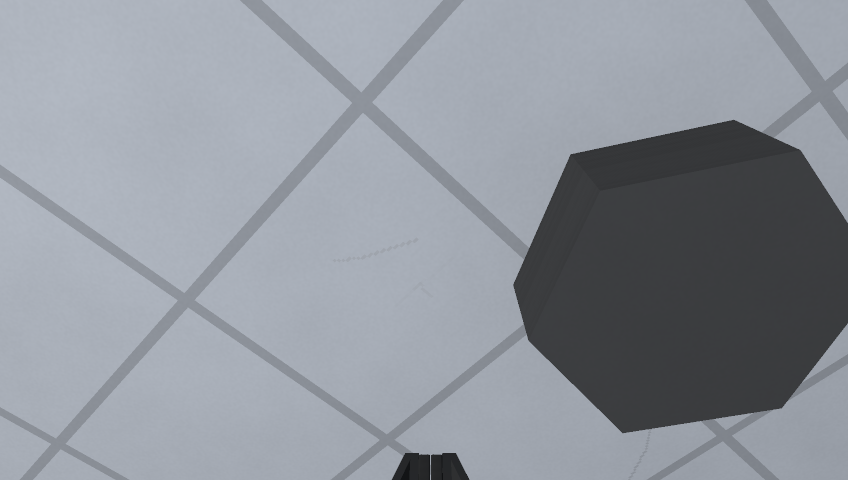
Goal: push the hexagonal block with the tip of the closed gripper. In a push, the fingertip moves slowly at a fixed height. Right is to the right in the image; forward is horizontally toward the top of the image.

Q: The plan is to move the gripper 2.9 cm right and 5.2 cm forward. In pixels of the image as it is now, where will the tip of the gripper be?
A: [607, 246]

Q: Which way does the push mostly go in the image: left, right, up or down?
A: up

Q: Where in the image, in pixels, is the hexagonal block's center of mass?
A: [676, 281]

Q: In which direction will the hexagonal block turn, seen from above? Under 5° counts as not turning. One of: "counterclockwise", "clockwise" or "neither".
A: clockwise
